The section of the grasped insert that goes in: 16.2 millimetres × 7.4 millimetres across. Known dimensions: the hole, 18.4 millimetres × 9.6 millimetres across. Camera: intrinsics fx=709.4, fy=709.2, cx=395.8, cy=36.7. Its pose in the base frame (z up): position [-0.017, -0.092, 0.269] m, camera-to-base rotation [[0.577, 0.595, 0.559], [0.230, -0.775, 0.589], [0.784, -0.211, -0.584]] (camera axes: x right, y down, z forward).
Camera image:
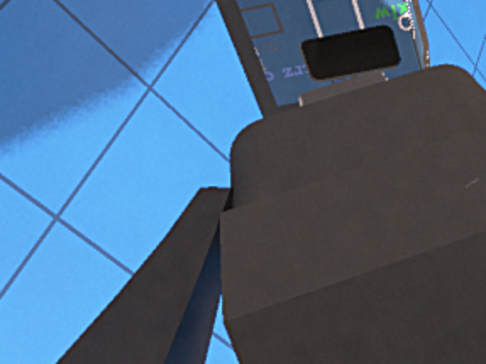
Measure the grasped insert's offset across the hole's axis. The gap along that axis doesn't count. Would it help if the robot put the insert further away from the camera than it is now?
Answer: No

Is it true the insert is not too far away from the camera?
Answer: No

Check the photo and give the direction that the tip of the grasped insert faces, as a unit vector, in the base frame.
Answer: [0.18, 0.73, -0.66]

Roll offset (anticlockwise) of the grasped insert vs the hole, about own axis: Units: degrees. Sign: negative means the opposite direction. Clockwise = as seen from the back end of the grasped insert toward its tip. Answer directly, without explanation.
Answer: -2

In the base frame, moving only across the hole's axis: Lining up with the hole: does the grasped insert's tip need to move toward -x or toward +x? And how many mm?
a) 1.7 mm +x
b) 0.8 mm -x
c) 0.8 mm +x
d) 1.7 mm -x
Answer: d

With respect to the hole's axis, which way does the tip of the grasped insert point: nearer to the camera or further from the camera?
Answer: further

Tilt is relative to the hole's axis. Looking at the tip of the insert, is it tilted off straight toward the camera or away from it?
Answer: Away

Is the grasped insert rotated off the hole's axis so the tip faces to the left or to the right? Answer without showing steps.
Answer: left

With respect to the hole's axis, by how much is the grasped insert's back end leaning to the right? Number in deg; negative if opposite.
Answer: 13

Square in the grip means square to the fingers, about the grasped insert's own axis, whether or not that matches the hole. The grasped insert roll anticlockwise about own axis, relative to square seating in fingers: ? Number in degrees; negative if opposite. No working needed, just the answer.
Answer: 13

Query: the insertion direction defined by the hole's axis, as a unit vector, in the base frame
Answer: [0.19, 0.90, -0.39]

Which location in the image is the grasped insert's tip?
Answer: x=344, y=98

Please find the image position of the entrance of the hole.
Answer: x=350, y=54

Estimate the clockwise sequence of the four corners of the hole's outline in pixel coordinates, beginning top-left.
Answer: x=298, y=42, x=390, y=24, x=401, y=65, x=312, y=82

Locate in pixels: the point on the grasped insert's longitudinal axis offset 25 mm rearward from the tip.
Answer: x=372, y=162

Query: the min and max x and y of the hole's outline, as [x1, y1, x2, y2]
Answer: [298, 24, 401, 82]

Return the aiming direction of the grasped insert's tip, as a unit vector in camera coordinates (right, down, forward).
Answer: [-0.24, -0.32, 0.92]

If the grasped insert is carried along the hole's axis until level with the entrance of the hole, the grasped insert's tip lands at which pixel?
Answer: x=348, y=64

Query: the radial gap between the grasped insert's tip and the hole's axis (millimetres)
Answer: 2.5
